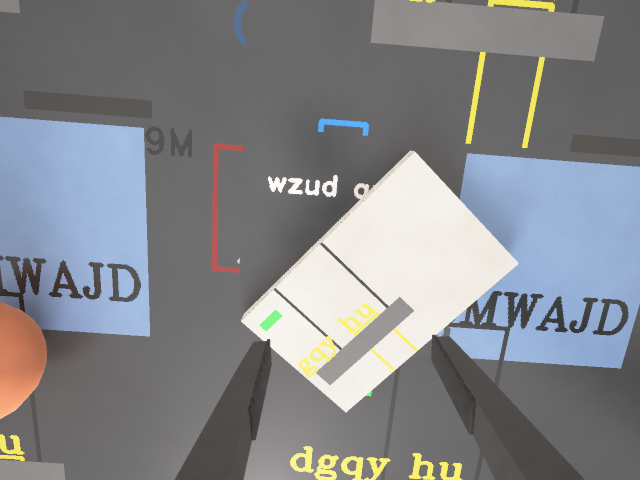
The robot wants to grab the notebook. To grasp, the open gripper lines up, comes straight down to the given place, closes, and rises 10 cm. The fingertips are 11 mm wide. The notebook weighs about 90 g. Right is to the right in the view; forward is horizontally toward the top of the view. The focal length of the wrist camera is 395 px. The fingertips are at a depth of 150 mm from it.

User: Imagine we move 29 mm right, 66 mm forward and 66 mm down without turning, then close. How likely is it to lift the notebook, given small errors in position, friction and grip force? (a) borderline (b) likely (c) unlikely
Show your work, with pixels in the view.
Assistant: Open fingertips: [339, 165] and [461, 162]
Their height above the table: 7 mm
Way in: clear.
The fingers overlap it by 4 mm from their tips.
They only catch its edge, so the first finger pushes it aside.
Answer: c

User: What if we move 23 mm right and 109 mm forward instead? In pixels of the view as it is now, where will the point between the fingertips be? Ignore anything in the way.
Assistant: [432, 36]

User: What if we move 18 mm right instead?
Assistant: [398, 349]
